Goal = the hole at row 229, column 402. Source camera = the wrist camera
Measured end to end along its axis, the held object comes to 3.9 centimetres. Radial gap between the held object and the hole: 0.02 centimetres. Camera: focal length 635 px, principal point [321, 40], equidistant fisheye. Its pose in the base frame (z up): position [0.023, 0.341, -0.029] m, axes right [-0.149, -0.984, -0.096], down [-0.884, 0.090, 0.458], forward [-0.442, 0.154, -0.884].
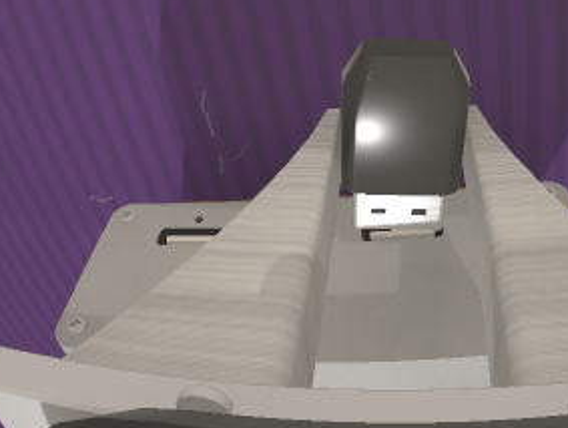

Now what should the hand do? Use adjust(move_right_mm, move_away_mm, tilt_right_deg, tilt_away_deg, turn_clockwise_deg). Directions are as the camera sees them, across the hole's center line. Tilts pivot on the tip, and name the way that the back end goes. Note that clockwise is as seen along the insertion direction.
adjust(0.8, 8.8, -7, -1, 0)

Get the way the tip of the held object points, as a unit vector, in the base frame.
[-0.99, 0.13, 0.02]

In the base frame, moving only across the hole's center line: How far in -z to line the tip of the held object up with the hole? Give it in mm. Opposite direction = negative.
8.8

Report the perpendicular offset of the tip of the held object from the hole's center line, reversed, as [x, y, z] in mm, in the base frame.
[0.0, -0.2, -8.8]

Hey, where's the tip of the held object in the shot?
[397, 221]

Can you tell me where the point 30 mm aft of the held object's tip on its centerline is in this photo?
[405, 92]

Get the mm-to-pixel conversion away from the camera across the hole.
3.1

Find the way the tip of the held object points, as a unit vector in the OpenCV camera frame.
[0.02, 0.90, 0.44]

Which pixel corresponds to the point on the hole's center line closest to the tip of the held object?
[398, 192]

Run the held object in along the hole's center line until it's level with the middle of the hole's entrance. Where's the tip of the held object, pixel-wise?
[401, 258]
